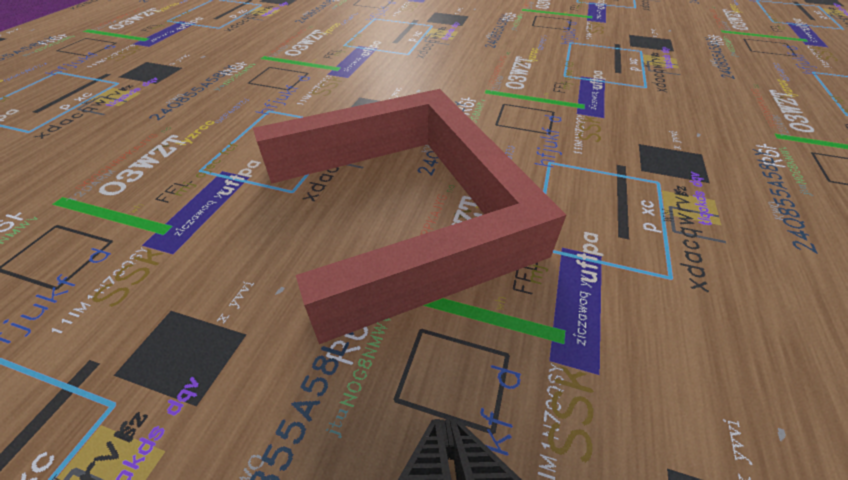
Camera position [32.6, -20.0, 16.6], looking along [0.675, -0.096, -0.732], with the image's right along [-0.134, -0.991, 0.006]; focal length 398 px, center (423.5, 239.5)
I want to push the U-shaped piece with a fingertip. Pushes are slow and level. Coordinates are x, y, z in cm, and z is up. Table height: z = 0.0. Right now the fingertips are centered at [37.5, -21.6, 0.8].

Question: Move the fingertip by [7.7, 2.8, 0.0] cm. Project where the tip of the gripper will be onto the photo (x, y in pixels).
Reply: [363, 274]

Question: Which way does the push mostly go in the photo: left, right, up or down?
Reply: up

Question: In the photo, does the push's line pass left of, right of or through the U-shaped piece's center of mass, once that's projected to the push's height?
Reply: Left of it

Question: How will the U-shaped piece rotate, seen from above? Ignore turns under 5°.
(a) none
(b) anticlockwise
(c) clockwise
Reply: c
